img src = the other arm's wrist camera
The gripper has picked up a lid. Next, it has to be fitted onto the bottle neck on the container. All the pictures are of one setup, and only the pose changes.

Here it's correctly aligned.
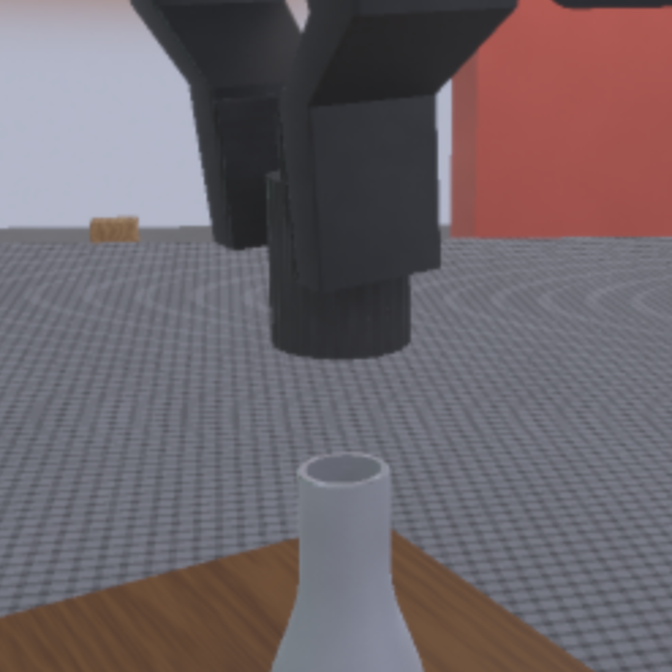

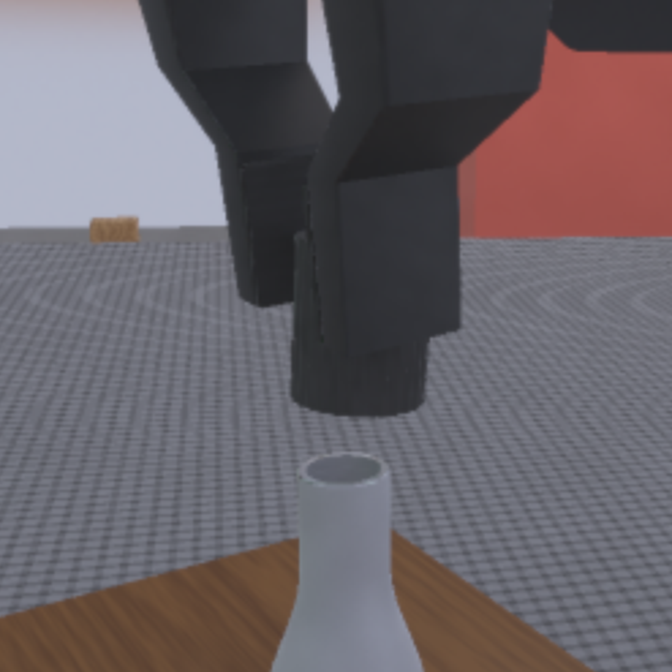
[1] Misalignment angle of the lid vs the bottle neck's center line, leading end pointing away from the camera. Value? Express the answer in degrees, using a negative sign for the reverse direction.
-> -2

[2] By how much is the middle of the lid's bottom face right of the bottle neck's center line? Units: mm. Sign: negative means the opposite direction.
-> +2.4

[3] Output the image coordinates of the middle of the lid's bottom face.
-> (358, 397)

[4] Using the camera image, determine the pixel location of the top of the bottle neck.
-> (343, 468)

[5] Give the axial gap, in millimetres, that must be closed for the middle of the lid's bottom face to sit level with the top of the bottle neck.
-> 11.8 mm

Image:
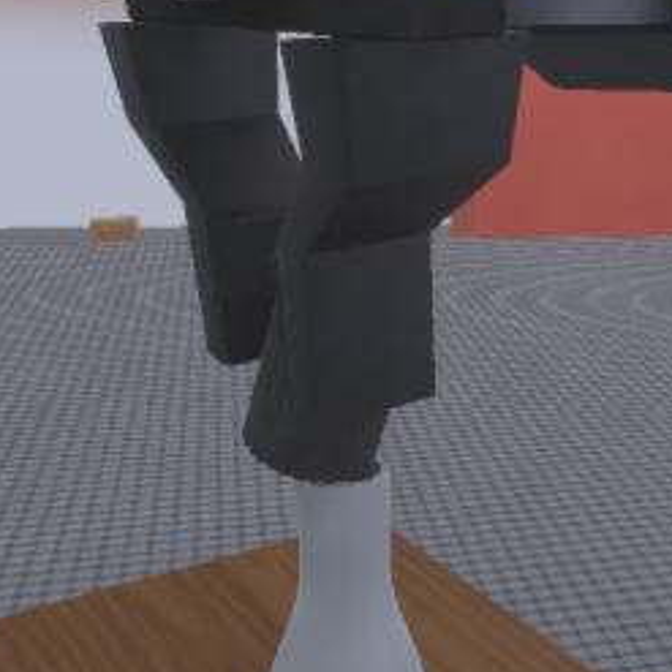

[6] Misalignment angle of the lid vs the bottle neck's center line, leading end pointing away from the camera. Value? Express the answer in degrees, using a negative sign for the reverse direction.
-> +13

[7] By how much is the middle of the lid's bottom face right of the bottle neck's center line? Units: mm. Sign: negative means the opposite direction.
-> -5.3

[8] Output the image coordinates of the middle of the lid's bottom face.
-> (309, 443)

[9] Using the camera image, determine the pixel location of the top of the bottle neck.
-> (343, 468)

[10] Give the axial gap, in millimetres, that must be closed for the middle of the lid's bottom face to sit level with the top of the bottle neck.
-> 3.7 mm
